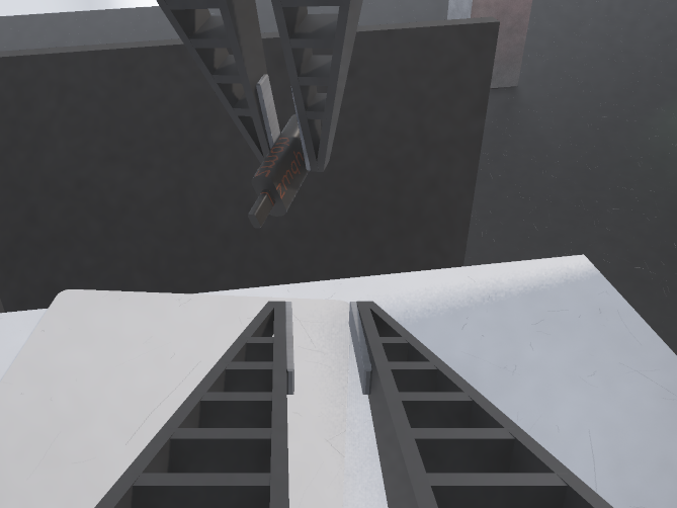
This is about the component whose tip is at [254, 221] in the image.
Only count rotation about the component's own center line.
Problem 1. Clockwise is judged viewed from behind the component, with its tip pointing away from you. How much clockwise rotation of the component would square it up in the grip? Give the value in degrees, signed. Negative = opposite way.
-13

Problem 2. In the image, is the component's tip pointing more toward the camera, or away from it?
Toward

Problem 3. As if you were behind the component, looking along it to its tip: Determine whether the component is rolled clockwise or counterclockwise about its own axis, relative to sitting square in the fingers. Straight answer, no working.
Clockwise
